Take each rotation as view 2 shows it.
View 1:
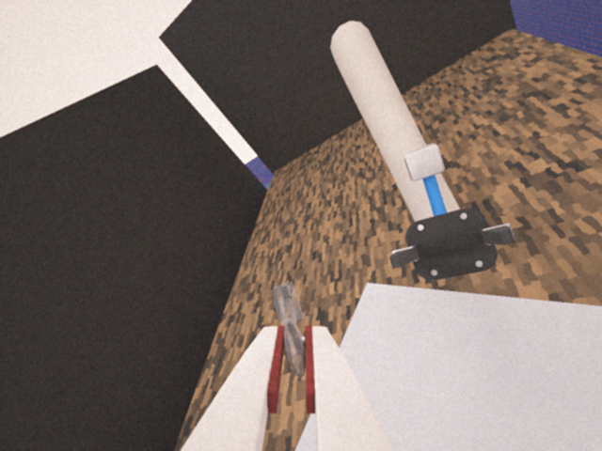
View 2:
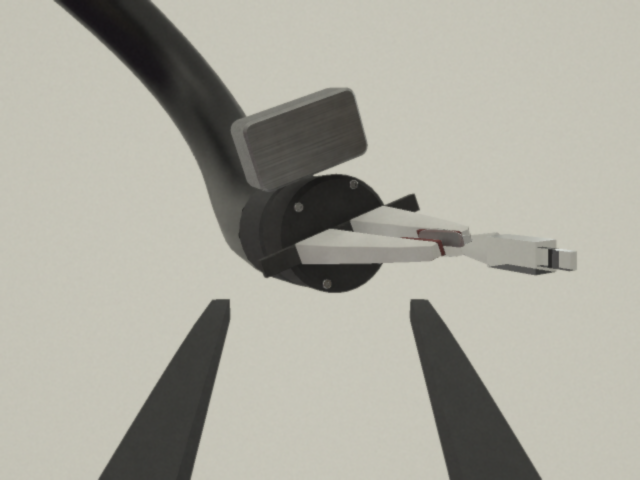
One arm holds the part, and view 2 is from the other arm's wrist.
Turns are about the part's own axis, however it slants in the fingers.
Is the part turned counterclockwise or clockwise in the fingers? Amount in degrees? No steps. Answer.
clockwise, 17.6 degrees
